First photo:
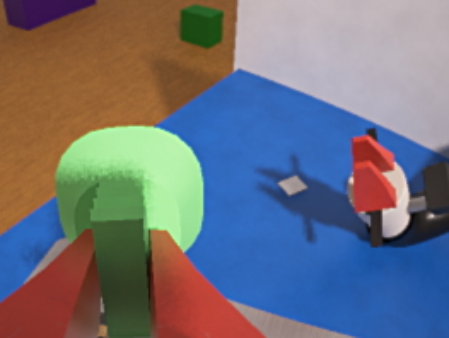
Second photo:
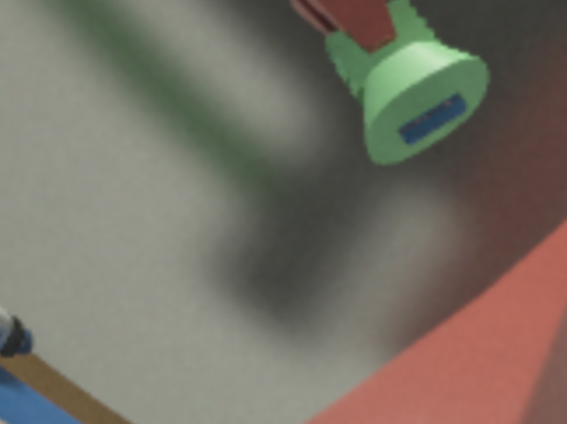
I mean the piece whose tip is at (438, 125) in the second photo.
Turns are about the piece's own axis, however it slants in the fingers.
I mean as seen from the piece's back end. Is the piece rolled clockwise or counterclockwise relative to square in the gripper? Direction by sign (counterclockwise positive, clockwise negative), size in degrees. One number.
4
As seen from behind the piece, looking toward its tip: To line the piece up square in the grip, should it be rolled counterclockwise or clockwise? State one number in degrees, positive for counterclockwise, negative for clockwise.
-4
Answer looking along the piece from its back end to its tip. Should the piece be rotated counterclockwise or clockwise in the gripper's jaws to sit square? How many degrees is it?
clockwise, 4°
